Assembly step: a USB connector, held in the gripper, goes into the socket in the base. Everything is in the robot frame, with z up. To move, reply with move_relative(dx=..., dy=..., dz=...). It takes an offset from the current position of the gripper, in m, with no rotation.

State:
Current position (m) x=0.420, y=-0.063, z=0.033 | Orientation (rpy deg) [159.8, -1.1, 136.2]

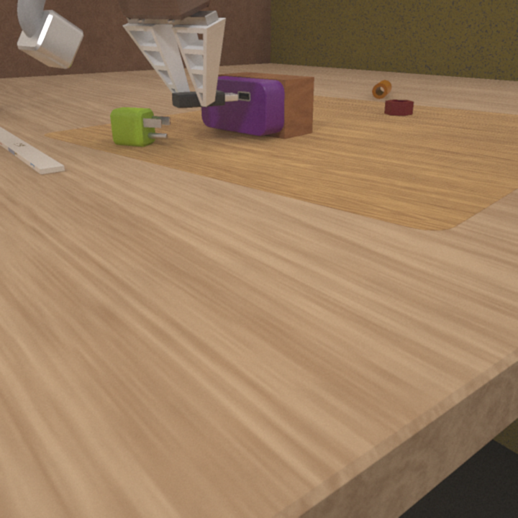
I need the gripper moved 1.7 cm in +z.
move_relative(dx=0.000, dy=0.000, dz=0.017)
